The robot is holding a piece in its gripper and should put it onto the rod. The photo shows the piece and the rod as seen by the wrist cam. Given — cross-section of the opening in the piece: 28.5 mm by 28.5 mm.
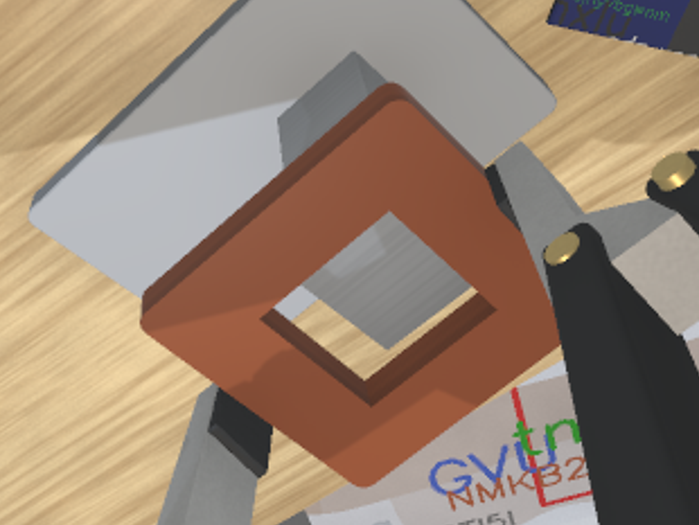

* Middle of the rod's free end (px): (393, 278)
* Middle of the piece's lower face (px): (372, 289)
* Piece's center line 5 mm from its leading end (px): (378, 308)
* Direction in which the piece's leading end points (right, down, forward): [-0.10, -0.42, 0.90]
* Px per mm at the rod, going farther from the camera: 4.2
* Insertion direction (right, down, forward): [-0.08, -0.47, 0.88]
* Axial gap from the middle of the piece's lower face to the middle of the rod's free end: 8.5 mm
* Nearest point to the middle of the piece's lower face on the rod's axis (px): (401, 309)
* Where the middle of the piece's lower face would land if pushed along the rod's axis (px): (365, 258)
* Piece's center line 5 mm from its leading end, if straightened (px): (377, 309)
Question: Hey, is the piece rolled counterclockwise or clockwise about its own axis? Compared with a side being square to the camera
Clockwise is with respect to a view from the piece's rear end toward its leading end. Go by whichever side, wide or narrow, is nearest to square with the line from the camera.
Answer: Counterclockwise
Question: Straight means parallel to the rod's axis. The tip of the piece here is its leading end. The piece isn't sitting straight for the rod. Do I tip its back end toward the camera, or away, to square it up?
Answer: Away
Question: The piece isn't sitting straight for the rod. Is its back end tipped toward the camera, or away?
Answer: Toward
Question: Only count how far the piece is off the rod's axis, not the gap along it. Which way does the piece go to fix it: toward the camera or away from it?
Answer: Away from the camera, 5.9 mm.
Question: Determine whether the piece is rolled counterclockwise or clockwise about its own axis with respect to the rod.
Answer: Clockwise
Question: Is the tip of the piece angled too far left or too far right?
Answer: Too far left
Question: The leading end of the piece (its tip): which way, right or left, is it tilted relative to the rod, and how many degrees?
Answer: Left, 2.4°
